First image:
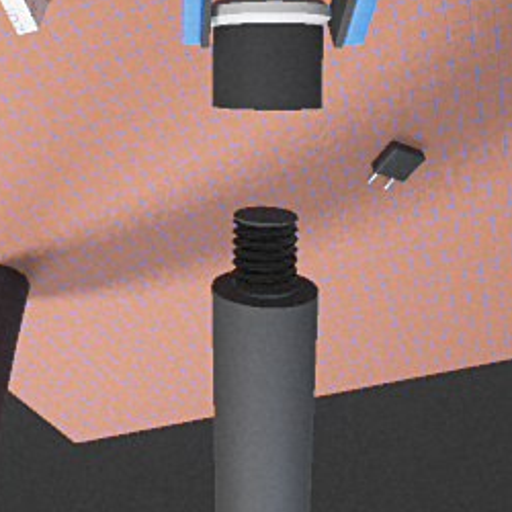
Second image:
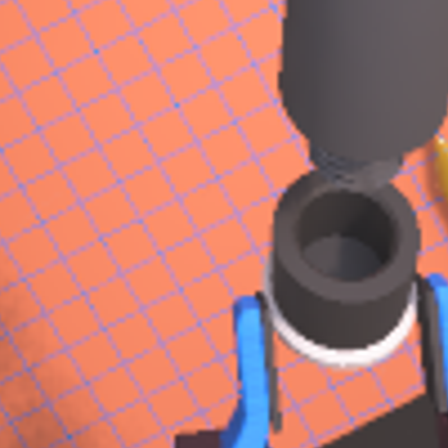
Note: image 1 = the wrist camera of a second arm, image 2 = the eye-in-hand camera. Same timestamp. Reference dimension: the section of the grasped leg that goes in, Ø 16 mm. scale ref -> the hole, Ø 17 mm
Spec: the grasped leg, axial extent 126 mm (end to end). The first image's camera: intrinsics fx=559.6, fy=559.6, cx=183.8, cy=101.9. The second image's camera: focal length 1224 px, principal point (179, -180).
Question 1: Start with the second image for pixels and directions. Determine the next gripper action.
It's lined up and straight, so guide it straight in.

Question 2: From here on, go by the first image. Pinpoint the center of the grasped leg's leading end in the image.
(265, 213)

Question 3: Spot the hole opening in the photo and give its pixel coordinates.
(266, 106)

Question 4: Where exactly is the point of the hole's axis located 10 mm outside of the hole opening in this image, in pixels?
(265, 148)

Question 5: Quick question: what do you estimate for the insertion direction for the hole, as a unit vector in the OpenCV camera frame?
[0.00, -1.00, -0.05]

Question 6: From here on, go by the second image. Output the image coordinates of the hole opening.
(346, 230)

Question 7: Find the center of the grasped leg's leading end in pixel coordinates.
(355, 150)

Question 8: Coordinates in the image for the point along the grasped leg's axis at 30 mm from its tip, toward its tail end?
(369, 37)

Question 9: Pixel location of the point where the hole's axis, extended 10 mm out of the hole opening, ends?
(349, 200)

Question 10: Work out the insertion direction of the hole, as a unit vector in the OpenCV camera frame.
[0.03, 0.73, 0.68]

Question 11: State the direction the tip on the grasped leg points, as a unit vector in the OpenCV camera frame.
[0.03, 0.73, 0.68]

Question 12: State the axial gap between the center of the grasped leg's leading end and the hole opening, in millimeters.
25.6 mm

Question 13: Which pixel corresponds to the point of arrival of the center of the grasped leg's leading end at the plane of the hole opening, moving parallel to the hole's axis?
(346, 230)

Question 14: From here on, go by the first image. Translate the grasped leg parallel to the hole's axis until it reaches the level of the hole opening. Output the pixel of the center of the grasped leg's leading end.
(266, 106)

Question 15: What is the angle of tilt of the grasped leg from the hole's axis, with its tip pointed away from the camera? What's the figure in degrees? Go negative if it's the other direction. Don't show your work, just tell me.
0
